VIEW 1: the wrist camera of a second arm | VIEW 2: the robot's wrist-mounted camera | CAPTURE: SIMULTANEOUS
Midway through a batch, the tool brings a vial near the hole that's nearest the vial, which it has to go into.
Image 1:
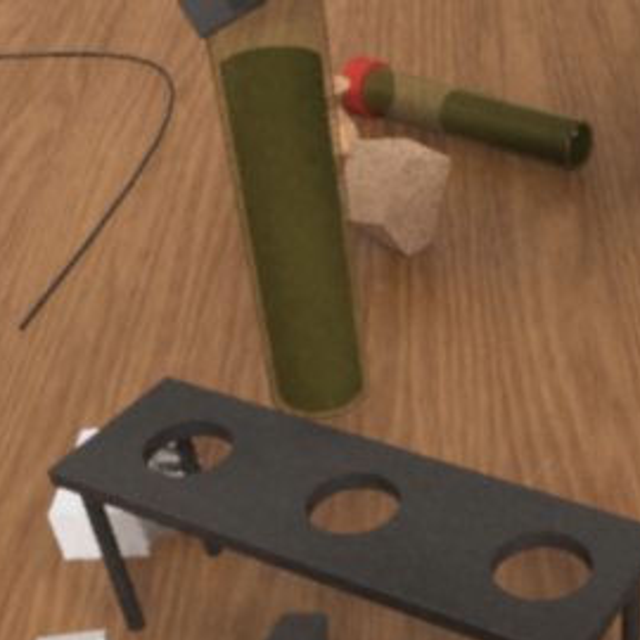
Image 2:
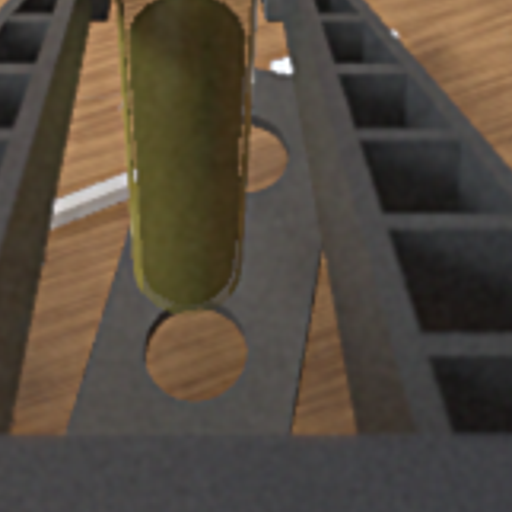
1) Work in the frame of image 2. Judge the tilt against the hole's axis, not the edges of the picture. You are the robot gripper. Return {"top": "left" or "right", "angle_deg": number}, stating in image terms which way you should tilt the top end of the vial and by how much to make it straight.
{"top": "left", "angle_deg": 3}
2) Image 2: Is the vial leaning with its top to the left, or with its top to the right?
Top to the right
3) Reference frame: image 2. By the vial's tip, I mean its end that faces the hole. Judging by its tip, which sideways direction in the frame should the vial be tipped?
Right
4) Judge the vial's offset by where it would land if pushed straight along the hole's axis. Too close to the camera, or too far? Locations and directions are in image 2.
Too far.
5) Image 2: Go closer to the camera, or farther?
Closer.
